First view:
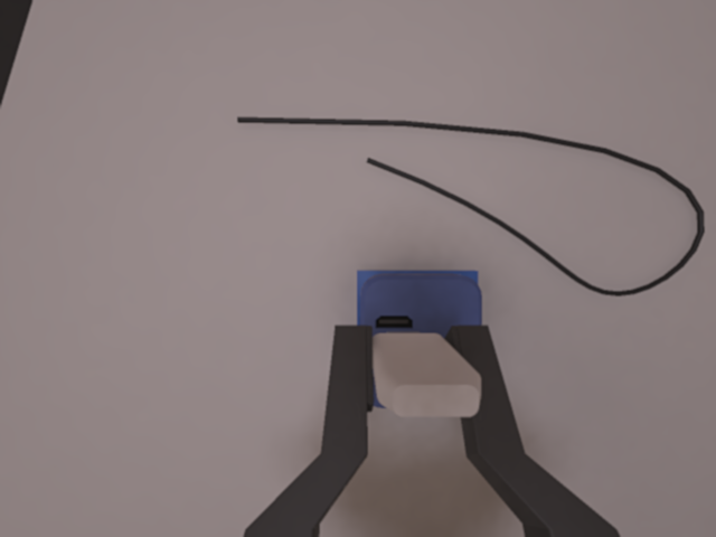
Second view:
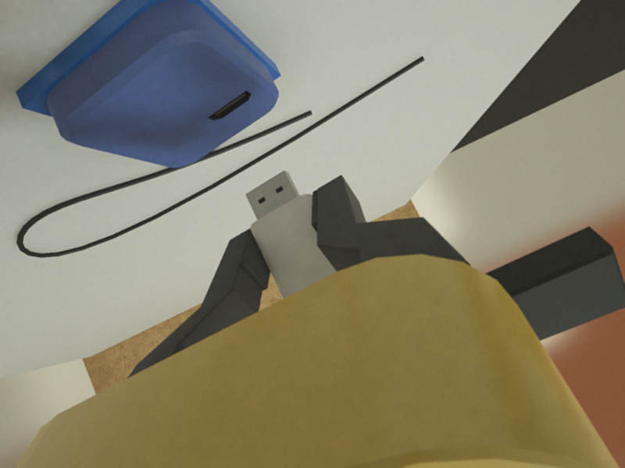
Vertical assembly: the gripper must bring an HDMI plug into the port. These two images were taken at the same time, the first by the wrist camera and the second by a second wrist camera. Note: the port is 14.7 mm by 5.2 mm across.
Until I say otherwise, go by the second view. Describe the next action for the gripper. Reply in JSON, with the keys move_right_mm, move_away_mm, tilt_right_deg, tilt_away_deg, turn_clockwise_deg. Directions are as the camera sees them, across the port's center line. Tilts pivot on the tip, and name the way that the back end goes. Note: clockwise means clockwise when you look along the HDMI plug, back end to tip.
{"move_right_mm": 0.0, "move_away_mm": 0.0, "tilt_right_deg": 0, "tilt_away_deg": 0, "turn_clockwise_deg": 0}
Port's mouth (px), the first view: [393, 321]
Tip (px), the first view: [403, 338]
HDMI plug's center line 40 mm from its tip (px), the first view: [429, 389]
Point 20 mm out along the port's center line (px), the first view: [400, 333]
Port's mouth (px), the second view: [231, 106]
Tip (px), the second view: [267, 183]
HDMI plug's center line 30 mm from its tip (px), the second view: [312, 275]
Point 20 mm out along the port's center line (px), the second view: [258, 164]
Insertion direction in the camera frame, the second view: [-0.44, -0.89, 0.14]
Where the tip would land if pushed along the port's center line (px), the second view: [230, 106]
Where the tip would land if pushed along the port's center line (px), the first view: [394, 321]
